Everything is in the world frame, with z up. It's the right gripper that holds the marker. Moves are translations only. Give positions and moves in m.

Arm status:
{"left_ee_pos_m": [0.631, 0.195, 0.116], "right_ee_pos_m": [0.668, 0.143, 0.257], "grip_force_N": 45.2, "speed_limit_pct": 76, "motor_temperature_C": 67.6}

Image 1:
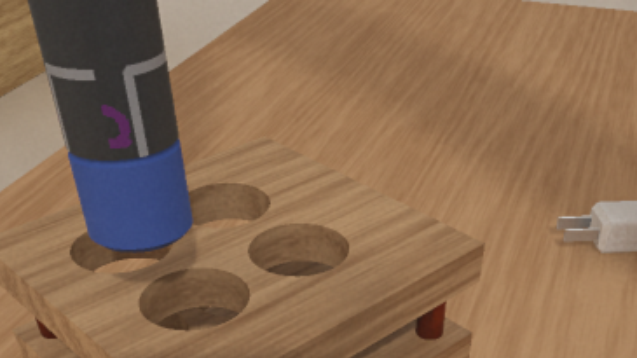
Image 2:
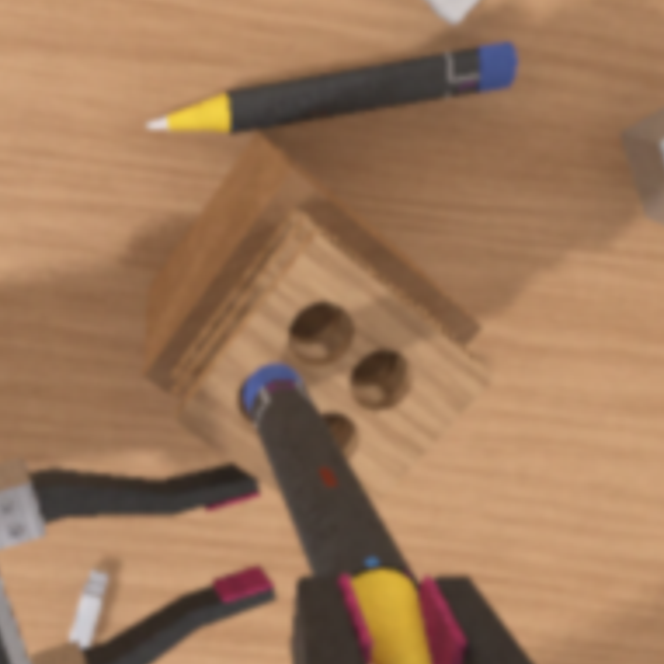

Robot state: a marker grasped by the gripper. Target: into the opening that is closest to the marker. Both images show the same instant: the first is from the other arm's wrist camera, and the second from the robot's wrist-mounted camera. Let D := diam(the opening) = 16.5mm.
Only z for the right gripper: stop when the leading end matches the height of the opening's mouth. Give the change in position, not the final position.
[0.000, 0.000, -0.010]
